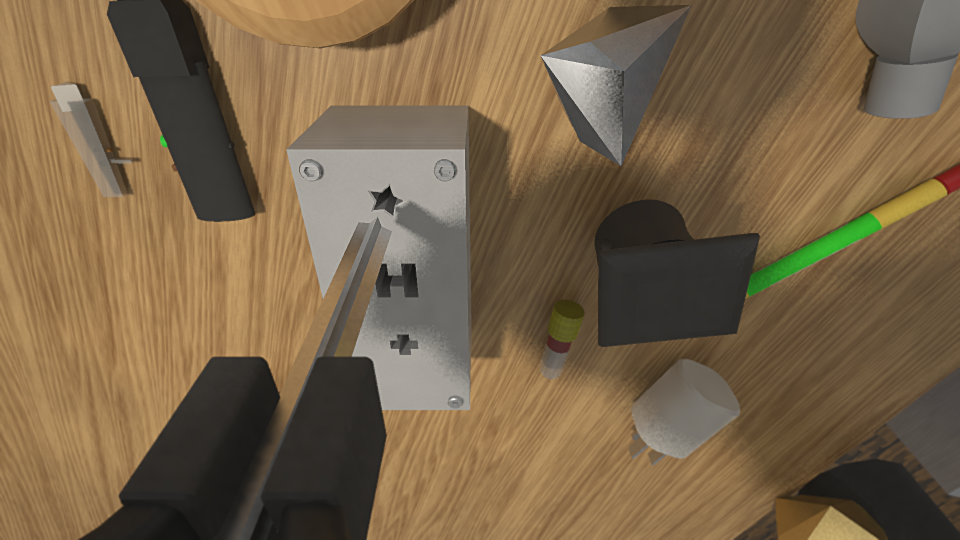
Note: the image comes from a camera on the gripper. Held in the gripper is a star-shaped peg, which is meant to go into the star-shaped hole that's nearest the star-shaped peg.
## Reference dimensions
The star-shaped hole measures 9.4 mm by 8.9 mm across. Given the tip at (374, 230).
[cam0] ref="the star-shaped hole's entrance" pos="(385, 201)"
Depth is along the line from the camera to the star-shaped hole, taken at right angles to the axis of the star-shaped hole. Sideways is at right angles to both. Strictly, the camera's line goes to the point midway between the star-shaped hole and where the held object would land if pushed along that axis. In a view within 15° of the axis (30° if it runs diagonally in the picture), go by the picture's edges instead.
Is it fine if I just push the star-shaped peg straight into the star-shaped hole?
Yes. It's lined up and straight, so guide it straight in.
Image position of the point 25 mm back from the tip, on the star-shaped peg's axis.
(351, 289)
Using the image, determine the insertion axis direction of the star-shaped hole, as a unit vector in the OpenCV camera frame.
[0.00, -0.56, 0.83]
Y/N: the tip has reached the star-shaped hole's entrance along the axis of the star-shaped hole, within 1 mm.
No
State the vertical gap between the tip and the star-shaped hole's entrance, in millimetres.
16.5 mm
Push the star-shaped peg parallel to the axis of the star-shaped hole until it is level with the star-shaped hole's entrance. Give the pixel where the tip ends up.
(385, 201)
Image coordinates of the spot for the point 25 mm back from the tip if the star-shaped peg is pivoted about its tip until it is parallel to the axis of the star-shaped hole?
(351, 289)
